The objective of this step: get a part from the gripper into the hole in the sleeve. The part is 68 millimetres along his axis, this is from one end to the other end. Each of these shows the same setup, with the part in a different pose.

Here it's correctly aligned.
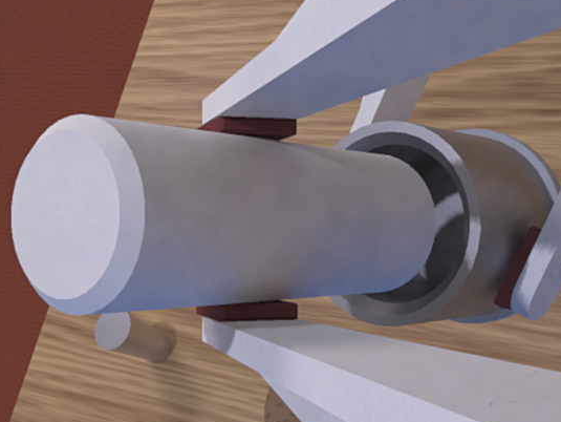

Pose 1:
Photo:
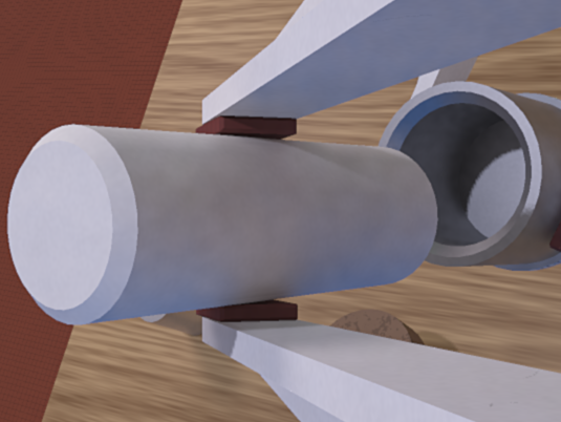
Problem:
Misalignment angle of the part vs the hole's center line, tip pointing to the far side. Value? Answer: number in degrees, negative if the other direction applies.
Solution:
-1

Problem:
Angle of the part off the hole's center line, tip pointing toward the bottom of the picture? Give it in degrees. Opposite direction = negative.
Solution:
-2

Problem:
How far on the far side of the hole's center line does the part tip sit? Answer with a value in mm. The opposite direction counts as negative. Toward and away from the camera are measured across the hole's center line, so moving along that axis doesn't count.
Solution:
-0.7

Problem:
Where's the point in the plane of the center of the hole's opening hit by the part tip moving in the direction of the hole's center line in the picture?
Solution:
[451, 218]

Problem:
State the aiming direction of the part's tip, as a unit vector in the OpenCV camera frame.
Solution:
[0.66, -0.01, 0.75]

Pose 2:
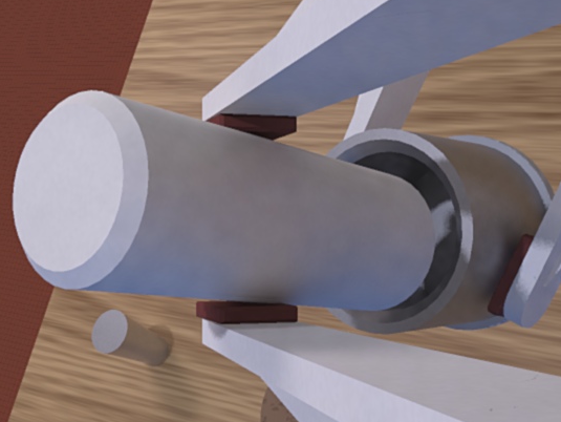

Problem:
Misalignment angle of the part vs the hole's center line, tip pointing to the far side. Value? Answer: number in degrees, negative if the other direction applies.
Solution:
0

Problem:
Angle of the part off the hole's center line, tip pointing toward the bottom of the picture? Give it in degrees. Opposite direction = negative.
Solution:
5

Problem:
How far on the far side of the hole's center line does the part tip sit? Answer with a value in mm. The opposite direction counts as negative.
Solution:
-0.9

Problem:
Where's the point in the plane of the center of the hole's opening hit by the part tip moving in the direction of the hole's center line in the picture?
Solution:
[382, 242]

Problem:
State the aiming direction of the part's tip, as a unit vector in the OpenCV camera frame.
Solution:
[0.64, 0.12, 0.76]

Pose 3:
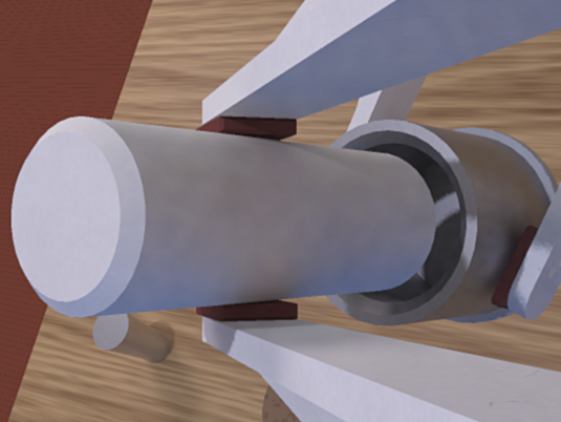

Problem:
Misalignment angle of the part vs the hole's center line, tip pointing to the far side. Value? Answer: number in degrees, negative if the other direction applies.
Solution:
0

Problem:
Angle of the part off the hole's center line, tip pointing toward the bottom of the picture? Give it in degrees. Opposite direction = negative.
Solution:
0

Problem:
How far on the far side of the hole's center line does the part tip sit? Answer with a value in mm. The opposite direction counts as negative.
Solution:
-0.2

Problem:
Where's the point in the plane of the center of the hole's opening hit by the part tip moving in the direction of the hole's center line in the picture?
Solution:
[382, 221]

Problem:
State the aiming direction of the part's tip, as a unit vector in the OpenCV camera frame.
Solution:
[0.64, 0.02, 0.77]

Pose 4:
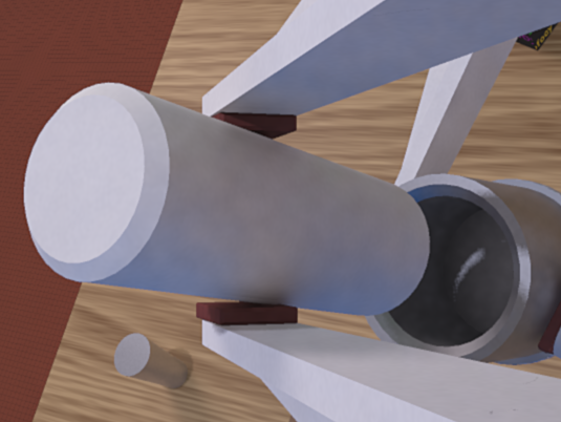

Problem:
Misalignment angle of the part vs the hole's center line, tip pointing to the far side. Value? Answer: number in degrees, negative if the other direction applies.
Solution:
3

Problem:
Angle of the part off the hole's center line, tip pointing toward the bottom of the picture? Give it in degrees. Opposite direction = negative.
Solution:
6

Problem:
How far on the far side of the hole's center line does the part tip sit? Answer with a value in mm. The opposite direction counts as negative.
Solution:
4.2

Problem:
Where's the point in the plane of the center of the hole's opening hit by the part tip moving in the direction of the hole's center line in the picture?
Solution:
[416, 250]

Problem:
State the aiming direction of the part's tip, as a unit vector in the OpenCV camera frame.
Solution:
[0.59, 0.15, 0.79]

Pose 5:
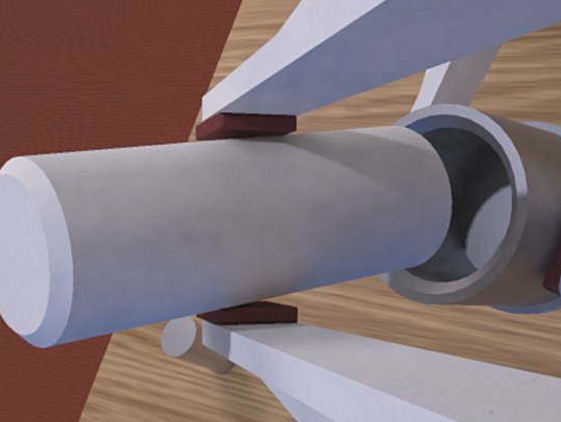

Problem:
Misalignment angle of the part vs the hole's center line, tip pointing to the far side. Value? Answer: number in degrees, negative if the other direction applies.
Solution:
-6

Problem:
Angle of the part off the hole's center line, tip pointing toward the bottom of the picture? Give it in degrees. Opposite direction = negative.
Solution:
-12

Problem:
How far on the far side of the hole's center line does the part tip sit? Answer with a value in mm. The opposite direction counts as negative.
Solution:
-2.3

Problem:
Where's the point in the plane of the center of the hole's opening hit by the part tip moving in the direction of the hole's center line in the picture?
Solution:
[446, 203]

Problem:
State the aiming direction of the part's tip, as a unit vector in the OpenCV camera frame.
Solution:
[0.79, -0.11, 0.61]

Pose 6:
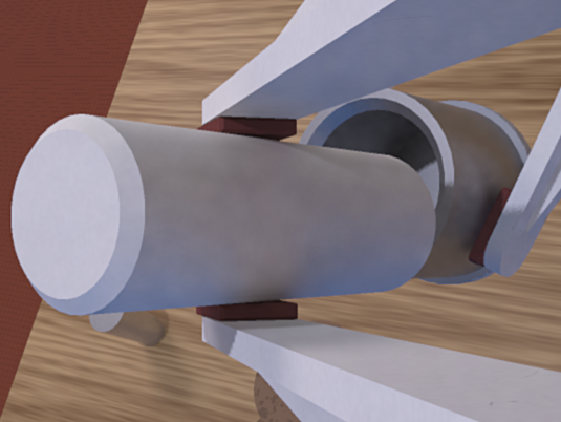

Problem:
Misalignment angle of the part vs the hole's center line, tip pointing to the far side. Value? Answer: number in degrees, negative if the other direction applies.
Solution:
0

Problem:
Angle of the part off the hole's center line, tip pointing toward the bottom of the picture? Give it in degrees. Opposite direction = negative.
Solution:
-1

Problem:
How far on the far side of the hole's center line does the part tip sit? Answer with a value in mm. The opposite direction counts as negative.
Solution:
-8.4

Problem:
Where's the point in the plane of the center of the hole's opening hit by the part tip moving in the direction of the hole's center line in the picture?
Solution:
[404, 224]

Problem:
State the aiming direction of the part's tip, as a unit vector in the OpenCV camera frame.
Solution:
[0.64, 0.03, 0.77]

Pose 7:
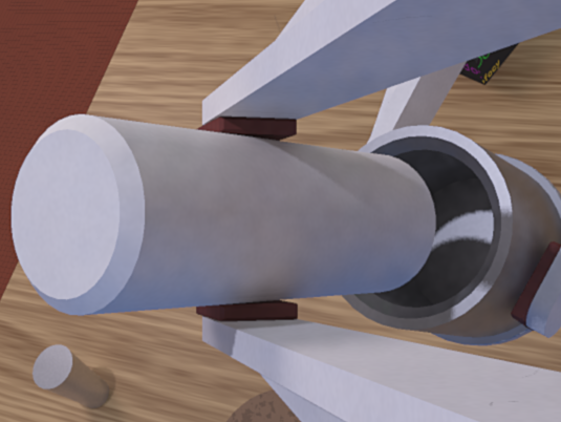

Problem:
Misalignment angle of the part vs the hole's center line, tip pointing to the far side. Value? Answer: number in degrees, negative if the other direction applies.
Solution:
-4

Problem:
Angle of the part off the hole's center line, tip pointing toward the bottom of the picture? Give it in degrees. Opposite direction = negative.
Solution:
-9

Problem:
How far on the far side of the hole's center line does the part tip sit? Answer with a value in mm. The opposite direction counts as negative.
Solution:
3.8

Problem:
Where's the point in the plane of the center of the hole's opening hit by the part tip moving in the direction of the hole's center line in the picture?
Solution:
[389, 226]

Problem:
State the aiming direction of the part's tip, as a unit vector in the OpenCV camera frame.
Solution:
[0.64, 0.03, 0.77]
